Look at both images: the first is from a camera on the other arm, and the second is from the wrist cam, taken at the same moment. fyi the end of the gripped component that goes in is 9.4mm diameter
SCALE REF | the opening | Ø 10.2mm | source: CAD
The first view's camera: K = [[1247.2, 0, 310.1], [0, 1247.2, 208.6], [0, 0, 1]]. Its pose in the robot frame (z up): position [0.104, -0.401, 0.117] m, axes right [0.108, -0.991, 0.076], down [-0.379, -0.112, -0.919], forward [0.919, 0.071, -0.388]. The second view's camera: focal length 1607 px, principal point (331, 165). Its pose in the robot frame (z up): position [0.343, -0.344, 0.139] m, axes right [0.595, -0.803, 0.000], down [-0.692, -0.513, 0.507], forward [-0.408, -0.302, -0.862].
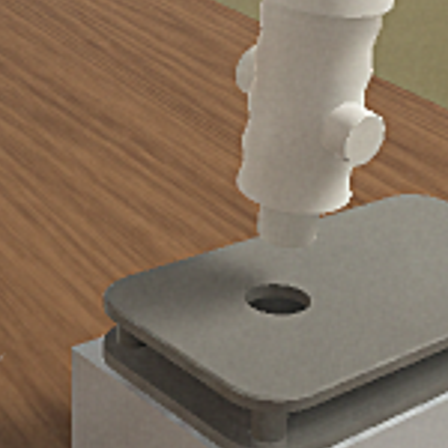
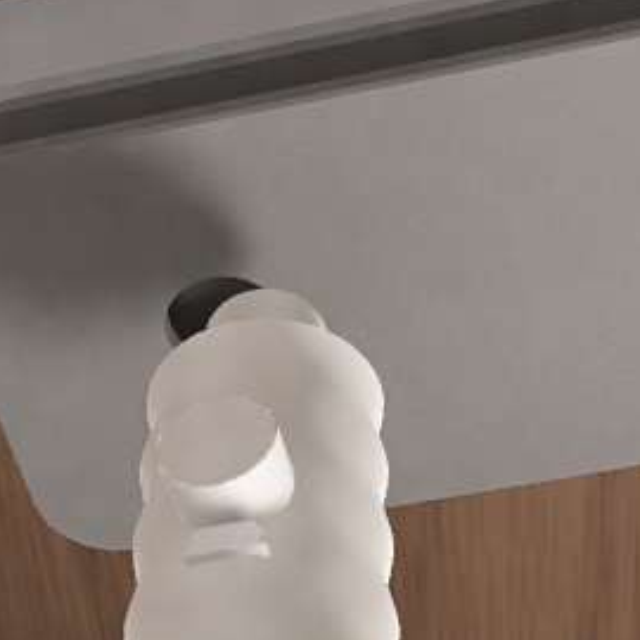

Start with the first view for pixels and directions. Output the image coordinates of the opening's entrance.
(278, 299)
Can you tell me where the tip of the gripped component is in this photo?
(286, 234)
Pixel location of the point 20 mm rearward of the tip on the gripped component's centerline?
(304, 116)
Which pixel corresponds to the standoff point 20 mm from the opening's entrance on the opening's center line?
(286, 177)
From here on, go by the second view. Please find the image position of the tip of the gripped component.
(266, 332)
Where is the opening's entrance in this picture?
(225, 326)
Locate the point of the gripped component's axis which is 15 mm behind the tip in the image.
(264, 475)
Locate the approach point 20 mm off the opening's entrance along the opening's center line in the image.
(210, 488)
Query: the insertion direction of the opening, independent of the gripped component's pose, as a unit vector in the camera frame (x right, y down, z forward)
[0.00, -0.51, 0.86]
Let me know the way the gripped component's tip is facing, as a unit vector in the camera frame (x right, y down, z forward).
[-0.02, -0.59, 0.81]
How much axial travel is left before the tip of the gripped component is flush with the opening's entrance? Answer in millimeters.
8 mm
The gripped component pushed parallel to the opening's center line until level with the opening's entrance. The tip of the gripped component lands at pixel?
(269, 274)
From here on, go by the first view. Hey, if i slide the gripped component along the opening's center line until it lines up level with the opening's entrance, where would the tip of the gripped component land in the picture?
(282, 280)
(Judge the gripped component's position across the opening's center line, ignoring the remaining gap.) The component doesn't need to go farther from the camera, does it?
No, it doesn't.
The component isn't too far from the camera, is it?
Yes, it is.
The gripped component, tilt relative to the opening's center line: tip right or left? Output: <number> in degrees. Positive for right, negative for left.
-4
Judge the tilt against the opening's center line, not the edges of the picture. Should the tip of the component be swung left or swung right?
It should be swung right.
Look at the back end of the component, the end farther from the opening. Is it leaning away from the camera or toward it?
Toward it
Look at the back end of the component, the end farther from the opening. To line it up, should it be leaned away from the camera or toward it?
Away
